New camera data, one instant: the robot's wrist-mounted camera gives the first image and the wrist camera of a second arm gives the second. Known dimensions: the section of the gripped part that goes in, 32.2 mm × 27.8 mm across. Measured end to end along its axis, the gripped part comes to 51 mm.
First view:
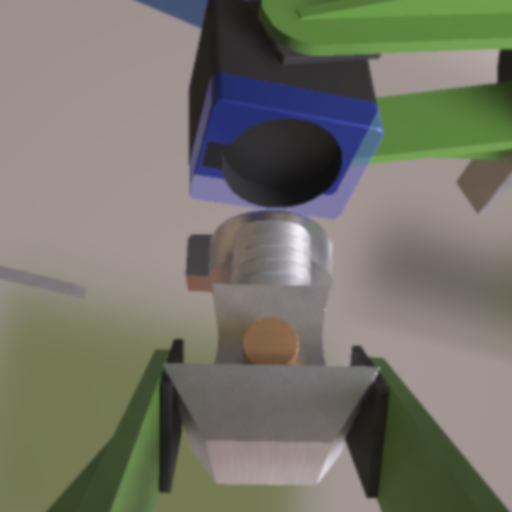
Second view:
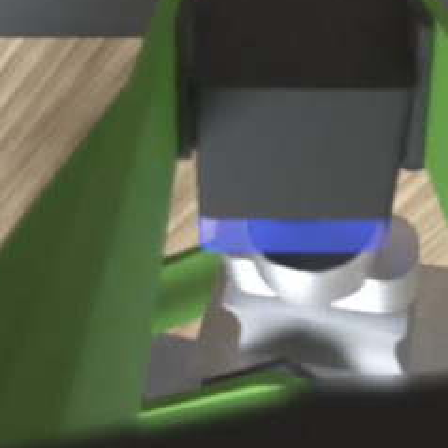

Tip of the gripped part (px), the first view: [270, 243]
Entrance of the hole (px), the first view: [282, 166]
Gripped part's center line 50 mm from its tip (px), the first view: [267, 459]
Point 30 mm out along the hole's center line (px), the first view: [292, 268]
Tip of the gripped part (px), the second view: [311, 213]
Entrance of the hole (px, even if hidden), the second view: [289, 159]
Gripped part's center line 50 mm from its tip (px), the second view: [331, 337]
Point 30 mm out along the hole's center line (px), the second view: [283, 257]
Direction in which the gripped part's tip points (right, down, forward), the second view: [-0.14, -0.73, -0.67]
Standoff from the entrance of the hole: 19.3 mm
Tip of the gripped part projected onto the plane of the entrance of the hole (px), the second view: [317, 148]
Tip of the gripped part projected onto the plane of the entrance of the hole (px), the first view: [265, 180]
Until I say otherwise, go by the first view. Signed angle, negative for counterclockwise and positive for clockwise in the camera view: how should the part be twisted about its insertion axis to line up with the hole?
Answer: 15°
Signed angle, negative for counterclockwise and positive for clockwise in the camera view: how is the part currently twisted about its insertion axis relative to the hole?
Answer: -15°
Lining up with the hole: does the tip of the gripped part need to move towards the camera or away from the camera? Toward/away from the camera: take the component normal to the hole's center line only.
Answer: Towards
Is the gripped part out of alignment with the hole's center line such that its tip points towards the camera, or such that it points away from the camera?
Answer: Towards
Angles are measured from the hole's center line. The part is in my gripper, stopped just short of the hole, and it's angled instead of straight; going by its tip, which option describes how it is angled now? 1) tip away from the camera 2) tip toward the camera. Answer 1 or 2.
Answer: 2
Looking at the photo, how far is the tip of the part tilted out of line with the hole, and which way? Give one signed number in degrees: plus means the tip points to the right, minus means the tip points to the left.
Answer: 5°
